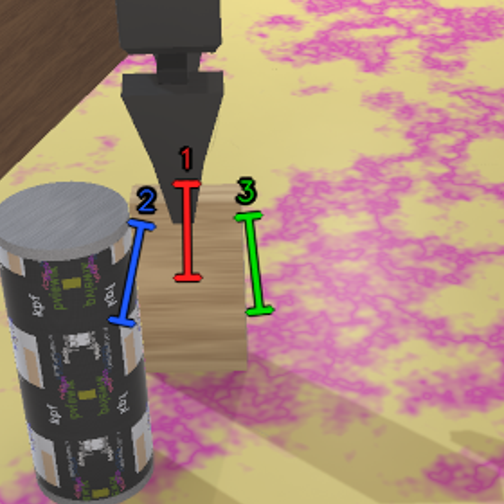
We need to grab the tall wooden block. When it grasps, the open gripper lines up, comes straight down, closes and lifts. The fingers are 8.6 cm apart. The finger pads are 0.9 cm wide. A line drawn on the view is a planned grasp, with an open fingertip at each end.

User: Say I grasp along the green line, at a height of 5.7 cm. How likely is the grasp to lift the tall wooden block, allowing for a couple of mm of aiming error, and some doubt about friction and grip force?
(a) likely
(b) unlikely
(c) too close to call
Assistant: a
